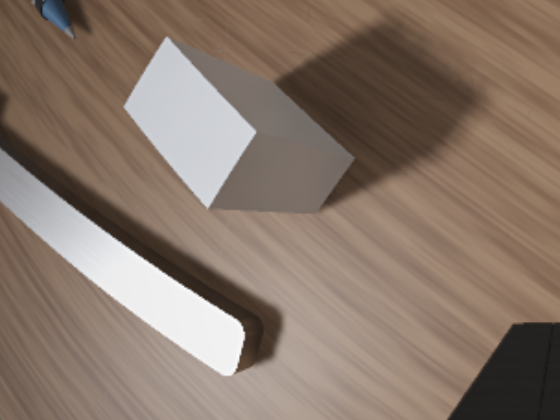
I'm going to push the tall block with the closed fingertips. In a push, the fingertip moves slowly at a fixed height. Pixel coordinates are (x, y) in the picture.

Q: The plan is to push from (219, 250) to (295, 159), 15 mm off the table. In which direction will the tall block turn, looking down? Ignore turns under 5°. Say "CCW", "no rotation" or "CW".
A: CCW
